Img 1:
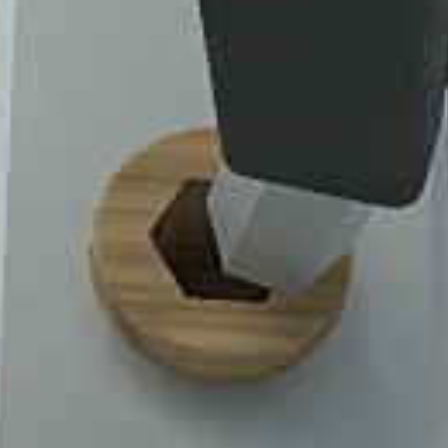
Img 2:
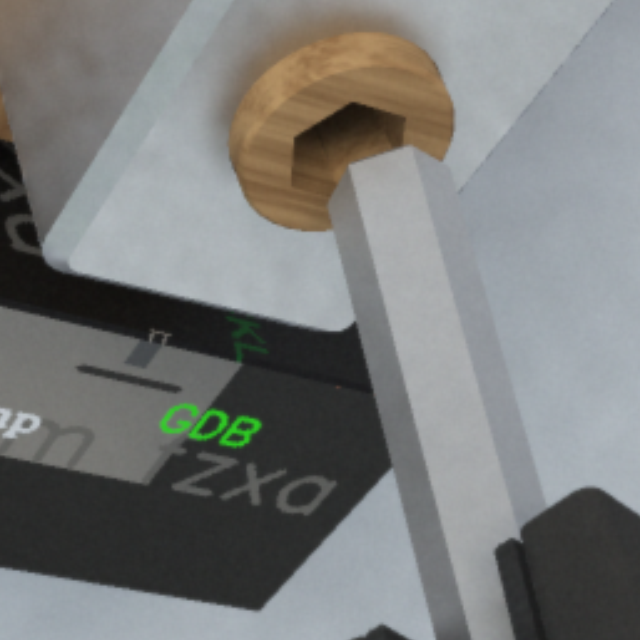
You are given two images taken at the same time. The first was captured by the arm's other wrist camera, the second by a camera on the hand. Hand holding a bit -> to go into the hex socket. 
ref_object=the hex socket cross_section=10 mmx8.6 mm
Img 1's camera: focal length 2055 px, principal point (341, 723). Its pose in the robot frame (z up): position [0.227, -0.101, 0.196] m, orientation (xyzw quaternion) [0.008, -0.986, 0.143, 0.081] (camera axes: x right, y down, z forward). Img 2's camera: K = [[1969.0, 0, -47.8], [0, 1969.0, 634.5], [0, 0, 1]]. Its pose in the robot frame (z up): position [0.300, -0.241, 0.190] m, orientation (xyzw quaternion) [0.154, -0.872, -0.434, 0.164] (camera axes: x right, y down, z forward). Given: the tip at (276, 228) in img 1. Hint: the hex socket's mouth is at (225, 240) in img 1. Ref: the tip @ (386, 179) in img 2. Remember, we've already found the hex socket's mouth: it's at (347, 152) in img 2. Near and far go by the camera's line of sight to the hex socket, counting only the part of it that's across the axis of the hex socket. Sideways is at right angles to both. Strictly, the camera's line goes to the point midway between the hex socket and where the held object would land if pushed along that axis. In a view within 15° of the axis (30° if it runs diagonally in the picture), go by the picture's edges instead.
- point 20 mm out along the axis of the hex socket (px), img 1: (265, 57)
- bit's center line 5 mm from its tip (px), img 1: (290, 200)
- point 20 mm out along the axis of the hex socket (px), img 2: (422, 340)
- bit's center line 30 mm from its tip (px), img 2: (477, 521)
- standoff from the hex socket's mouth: 2.1 mm
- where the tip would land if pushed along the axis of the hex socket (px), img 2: (378, 161)
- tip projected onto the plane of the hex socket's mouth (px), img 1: (272, 244)
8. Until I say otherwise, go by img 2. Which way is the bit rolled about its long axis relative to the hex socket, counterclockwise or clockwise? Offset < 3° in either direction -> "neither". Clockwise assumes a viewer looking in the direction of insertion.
clockwise
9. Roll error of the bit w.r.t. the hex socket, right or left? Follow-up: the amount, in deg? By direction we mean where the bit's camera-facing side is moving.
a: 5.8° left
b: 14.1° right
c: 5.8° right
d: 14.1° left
b
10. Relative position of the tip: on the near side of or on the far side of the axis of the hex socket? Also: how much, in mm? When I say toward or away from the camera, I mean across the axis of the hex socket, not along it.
far side, 2.4 mm
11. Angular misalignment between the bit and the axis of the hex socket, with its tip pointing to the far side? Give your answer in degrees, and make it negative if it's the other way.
-8.2
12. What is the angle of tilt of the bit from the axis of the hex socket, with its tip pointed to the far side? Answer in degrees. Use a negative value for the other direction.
-8.2
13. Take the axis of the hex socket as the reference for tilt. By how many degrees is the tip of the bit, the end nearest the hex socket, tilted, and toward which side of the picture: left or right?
5.8° to the right
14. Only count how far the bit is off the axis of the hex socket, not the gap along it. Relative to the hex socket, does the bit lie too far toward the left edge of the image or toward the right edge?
It lies too far toward the right edge.
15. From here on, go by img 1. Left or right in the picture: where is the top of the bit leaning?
Right
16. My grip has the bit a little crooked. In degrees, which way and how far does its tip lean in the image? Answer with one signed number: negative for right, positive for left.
4.5°
